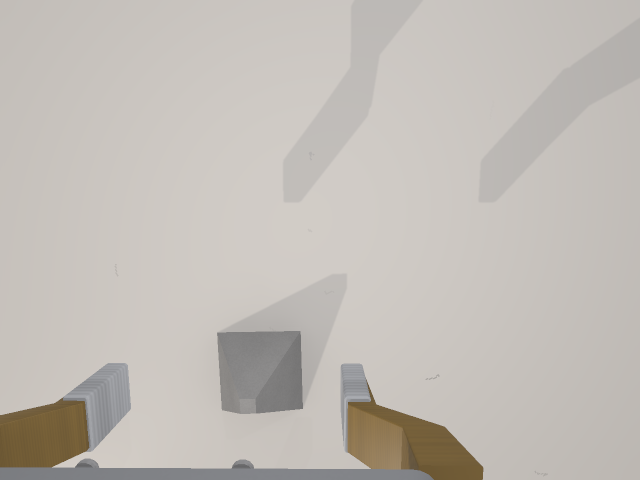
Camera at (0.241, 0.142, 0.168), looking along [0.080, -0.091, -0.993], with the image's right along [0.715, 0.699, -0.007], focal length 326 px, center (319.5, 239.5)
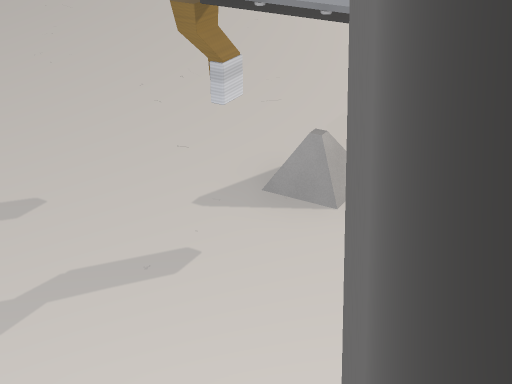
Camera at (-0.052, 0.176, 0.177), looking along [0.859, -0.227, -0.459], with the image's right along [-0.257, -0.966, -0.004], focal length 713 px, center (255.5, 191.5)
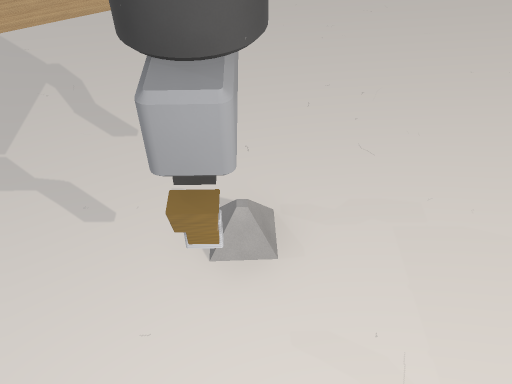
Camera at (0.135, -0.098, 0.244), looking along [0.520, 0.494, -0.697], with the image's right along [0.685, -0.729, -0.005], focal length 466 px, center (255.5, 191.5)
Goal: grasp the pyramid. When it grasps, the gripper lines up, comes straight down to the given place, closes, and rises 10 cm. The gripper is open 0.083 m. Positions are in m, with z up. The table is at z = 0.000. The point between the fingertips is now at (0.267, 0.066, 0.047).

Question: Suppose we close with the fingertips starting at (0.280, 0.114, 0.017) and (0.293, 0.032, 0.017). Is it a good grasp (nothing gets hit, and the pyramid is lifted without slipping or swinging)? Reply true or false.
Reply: false
